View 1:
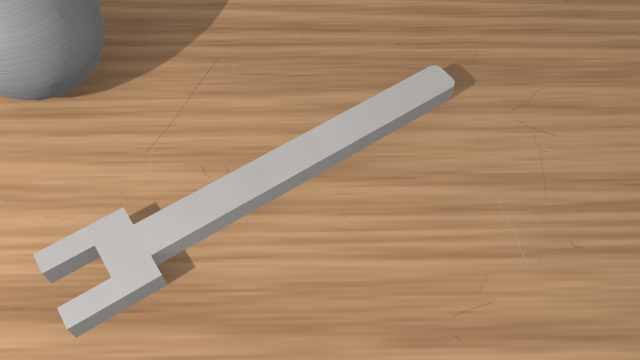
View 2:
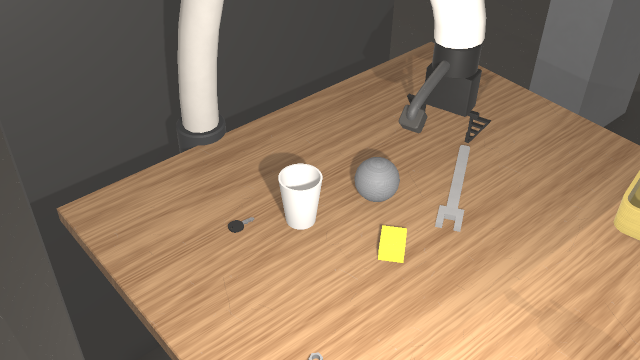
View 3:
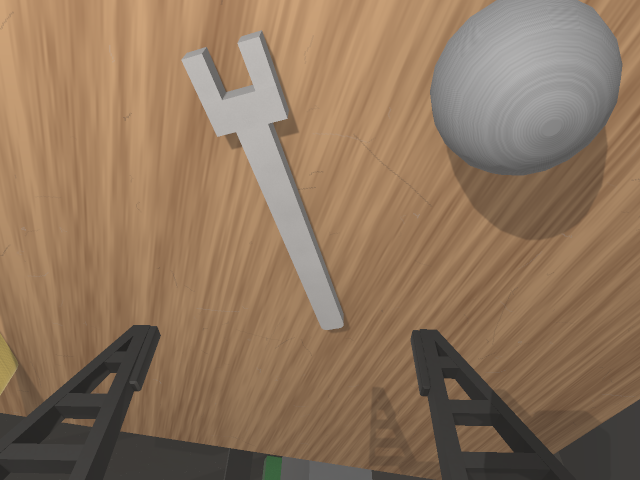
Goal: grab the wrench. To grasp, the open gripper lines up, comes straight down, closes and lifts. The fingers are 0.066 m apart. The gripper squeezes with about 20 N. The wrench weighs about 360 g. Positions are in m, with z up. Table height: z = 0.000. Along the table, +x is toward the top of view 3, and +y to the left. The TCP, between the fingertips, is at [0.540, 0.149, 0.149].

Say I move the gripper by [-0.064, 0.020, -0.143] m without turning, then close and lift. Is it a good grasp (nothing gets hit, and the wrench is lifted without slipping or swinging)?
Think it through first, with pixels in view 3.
Open fingertips: [222, 206] and [330, 208]
Their height above the table: 0.006 m
Way in: clear.
The fingers overlap it by 0.004 m from their tips.
Width at the pads: 0.018 m
Once gripped, the pads press on it about 15° from head-on.
Weight: about 360 g
Center of mass: [286, 206], 0.000 m horizontally from the middle of where it's gripped
The pads can hold that.
Answer: Yes.
